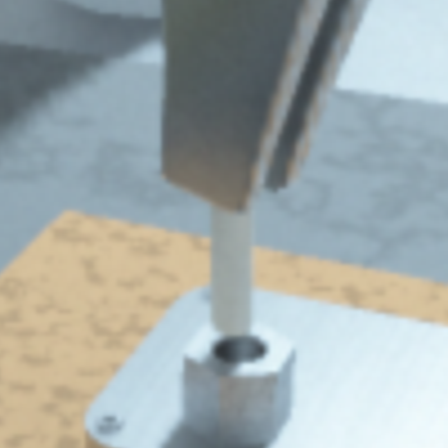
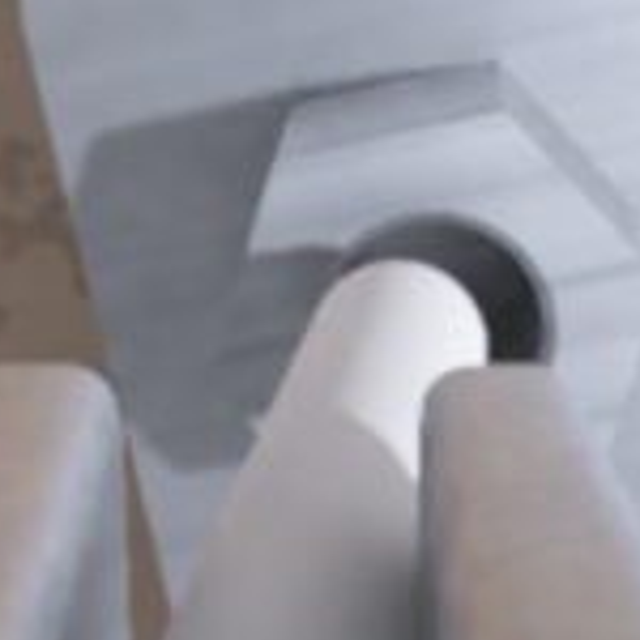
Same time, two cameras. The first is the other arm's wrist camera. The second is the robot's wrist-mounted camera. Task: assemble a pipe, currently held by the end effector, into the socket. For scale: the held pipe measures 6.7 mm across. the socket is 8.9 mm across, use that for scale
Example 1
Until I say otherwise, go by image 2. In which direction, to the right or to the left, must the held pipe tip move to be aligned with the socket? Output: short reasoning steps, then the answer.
Tip at x=397, y=346, socket at x=434, y=331
Gap along the axis ≈ 4.9 mm
Pushed straight in, it lands at x=399, y=314
Its miss has a component of 35.2 px to the left
Scale that way ≈ 24.87 px/mm
Offset = 35.2 / 24.87 = 1.4 mm
=> right
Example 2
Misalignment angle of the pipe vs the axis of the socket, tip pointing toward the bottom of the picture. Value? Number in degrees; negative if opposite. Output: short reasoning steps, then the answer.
Tip at x=397, y=346
20 mm back along its center line: x=337, y=527
If it were straight, that would be at x=388, y=519
The difference has a component of 9.8 px toward the bottom of the picture
At about 31.76 px/mm, that's 9.8 / 31.76 = 0.3 mm
Its rear end leans asin(0.3 / 20) = 1° that way, so its tip points toward the top of the picture
=> -1
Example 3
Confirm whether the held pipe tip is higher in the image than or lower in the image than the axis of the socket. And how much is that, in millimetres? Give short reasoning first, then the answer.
Tip at x=397, y=346, socket at x=434, y=331
Gap along the axis ≈ 4.9 mm
Pushed straight in, it lands at x=399, y=314
Its miss has a component of 16.3 px toward the top of the picture
Scale that way ≈ 24.22 px/mm
Offset = 16.3 / 24.22 = 0.7 mm
=> 0.7 mm higher
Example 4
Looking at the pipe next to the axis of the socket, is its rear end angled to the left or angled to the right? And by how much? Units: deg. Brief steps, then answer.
Tip at x=397, y=346
20 mm back along its center line: x=337, y=527
If it were straight, that would be at x=388, y=519
The difference has a component of 51.1 px to the left
At about 32.98 px/mm, that's 51.1 / 32.98 = 1.5 mm
Its rear end leans asin(1.5 / 20) = 4° that way, so its tip points to the right
=> 4° left
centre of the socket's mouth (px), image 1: x=239, y=348
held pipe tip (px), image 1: x=232, y=325
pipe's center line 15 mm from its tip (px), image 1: x=231, y=246
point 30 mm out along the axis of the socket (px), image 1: x=244, y=184
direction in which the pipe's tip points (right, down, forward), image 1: [-0.02, 0.85, 0.53]
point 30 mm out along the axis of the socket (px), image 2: x=434, y=602
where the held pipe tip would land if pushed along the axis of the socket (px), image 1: x=231, y=350
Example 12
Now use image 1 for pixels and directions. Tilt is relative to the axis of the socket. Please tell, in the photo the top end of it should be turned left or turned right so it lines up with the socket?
right
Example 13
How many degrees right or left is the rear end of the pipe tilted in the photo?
2° left.
